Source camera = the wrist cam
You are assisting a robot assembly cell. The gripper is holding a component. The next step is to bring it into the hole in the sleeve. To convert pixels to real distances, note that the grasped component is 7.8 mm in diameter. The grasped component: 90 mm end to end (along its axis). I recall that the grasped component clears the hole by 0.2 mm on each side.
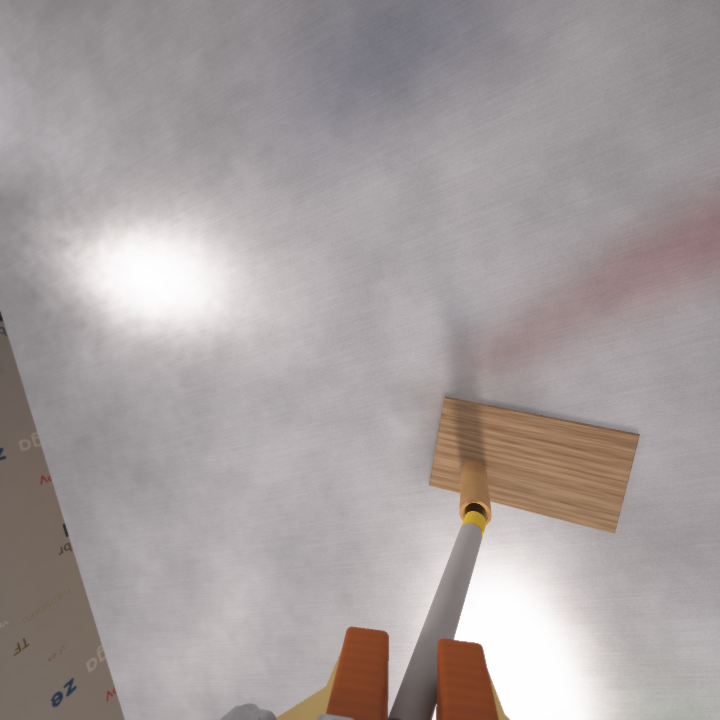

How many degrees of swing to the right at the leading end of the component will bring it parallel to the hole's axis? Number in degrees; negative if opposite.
-11

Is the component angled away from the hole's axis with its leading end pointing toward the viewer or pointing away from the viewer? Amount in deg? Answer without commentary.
4 degrees toward

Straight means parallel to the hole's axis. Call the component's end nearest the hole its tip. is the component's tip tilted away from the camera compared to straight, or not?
no

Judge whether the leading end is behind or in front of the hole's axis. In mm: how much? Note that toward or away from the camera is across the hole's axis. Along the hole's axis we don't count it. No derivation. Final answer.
0 mm

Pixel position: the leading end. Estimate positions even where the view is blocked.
(475, 519)

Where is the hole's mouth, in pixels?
(475, 513)

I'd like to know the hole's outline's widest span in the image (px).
23

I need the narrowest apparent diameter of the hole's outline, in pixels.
20

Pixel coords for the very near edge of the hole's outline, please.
(475, 503)

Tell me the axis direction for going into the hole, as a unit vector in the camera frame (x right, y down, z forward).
[0.28, -0.10, 0.96]

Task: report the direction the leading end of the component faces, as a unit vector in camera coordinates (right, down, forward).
[0.45, -0.17, 0.88]

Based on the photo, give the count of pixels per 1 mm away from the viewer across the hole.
2.5

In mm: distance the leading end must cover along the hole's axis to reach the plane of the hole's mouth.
5 mm

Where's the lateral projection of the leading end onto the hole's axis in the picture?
(475, 519)

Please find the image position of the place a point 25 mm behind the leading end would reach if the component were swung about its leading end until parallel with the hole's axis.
(477, 560)

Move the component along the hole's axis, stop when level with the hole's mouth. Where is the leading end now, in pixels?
(475, 513)

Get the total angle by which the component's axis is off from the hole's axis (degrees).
12
